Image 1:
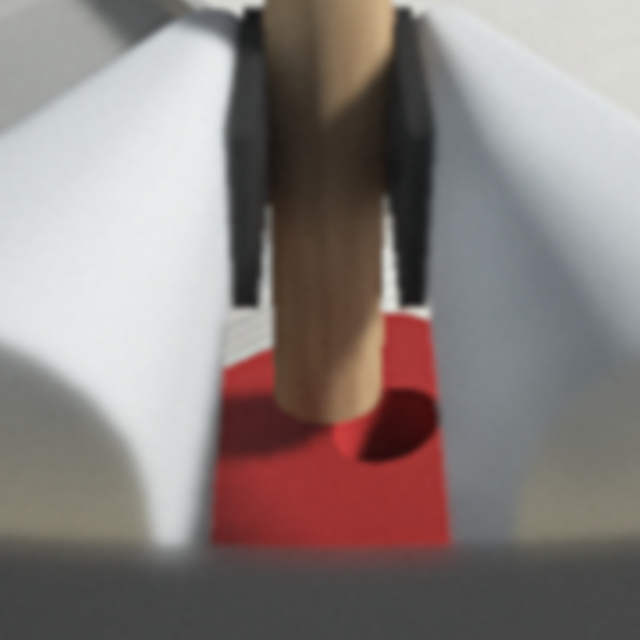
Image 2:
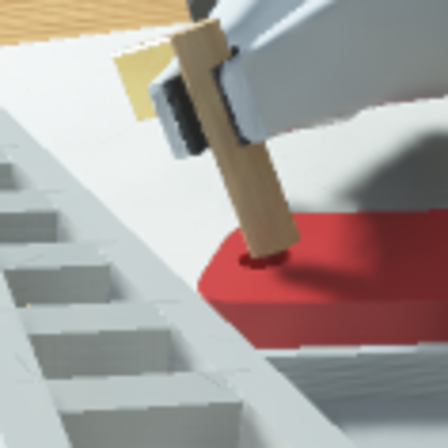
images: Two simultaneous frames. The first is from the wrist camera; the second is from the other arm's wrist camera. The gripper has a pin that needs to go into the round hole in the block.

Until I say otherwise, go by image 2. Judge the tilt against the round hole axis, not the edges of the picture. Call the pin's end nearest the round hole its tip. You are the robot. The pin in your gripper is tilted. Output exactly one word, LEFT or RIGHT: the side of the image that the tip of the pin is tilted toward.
RIGHT
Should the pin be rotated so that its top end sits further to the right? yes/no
yes
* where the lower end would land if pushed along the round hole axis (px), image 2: (278,266)
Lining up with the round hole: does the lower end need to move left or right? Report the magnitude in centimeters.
left, 0.21 cm
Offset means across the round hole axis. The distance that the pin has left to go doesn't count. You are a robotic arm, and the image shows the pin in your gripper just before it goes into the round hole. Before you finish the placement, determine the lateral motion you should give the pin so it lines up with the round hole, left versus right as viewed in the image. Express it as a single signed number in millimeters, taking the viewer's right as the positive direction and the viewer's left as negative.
-2.1 mm
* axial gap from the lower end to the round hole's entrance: 0.36 cm
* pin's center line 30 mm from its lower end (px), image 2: (213,80)
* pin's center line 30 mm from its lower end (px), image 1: (327,67)
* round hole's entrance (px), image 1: (387,424)
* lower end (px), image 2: (275,246)
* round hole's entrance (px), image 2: (264,257)
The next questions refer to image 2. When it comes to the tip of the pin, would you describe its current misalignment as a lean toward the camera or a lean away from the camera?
Toward
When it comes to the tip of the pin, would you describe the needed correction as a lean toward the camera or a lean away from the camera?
Away
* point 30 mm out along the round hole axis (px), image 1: (283,121)
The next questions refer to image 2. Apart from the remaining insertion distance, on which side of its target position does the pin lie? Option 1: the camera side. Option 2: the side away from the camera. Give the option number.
1
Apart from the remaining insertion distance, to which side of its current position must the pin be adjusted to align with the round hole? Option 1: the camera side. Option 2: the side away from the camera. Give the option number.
2
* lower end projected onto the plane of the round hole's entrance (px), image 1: (338,417)
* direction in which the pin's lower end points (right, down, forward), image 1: [0.00, 0.90, 0.43]
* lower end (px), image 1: (326,388)
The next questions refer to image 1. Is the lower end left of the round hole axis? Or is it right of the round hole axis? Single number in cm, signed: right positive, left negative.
-0.38
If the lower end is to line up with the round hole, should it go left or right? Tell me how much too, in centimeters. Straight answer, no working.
right, 0.38 cm
